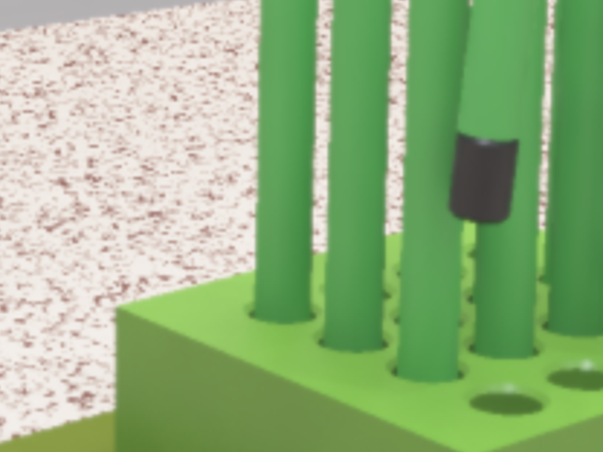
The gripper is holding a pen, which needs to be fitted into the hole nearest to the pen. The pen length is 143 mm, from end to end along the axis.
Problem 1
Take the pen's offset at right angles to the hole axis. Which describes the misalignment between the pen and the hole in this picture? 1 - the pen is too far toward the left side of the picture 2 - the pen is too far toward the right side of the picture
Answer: 1
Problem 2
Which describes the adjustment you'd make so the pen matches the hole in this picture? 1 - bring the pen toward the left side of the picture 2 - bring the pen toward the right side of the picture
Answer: 2
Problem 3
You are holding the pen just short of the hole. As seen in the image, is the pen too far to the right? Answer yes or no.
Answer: No
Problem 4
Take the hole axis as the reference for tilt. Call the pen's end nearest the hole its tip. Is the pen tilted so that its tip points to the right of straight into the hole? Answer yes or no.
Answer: no
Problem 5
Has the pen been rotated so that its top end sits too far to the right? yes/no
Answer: yes
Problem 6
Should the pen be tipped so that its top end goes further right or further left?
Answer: left
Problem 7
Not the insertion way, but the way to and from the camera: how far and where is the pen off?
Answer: 3 mm too far from the camera
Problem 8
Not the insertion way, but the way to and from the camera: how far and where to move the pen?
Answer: 3 mm closer to the camera
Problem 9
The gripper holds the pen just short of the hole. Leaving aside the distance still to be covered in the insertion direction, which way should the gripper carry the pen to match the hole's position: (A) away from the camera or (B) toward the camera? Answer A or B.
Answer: B
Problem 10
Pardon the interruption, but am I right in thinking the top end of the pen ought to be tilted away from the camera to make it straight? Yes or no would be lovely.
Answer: No
